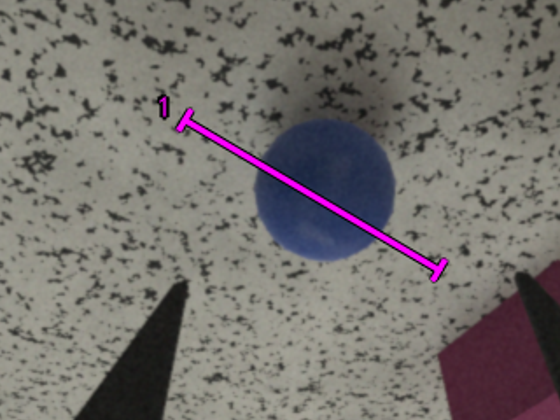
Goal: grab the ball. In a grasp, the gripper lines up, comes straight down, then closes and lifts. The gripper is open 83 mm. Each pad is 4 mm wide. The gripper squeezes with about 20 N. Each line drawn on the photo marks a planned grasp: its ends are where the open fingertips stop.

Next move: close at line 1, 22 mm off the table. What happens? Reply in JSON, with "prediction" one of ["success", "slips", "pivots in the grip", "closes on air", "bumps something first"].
{"prediction": "success"}
